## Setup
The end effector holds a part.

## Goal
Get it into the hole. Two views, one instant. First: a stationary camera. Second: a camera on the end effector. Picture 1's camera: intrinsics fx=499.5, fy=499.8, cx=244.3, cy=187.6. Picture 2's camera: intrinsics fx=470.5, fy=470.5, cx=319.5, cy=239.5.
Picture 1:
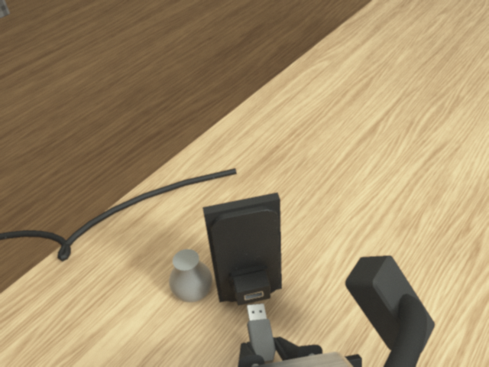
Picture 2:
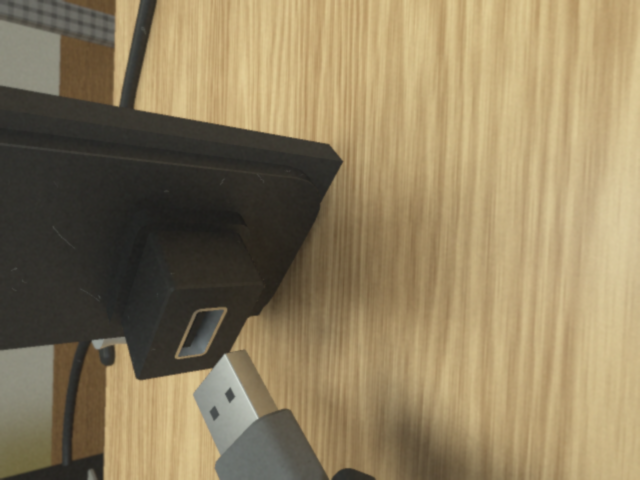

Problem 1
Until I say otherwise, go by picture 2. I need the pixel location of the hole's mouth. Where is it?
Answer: (200,333)
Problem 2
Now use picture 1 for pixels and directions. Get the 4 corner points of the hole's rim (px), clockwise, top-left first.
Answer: (244,295), (262,291), (262,295), (245,299)
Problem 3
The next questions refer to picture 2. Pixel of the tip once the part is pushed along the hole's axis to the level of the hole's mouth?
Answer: (204,336)
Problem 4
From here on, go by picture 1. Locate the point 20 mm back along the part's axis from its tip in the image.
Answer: (260,332)
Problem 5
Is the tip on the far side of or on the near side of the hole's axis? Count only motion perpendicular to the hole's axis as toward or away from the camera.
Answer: far side
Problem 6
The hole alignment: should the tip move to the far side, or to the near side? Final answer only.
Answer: near side
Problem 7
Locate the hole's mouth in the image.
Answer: (253,295)
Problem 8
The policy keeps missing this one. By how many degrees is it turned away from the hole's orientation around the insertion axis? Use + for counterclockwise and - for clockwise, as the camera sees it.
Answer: -9.0°
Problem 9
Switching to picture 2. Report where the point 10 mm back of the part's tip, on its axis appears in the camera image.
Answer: (245,424)
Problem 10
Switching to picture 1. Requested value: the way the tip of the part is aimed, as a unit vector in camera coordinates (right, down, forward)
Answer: [-0.16, -0.77, 0.62]
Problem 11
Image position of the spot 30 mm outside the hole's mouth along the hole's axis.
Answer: (263,332)
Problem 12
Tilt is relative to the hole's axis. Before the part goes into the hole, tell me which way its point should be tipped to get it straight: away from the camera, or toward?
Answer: Away
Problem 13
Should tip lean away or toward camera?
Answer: away
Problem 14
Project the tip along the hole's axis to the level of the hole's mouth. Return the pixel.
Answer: (252,296)
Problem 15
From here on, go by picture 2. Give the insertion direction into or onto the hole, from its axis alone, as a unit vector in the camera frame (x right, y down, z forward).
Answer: [-0.45, -0.68, 0.58]
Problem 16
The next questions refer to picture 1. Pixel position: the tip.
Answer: (255,305)
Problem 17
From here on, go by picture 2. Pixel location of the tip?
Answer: (218,371)
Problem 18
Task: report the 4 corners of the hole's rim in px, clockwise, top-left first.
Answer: (197,311), (224,309), (203,353), (177,357)
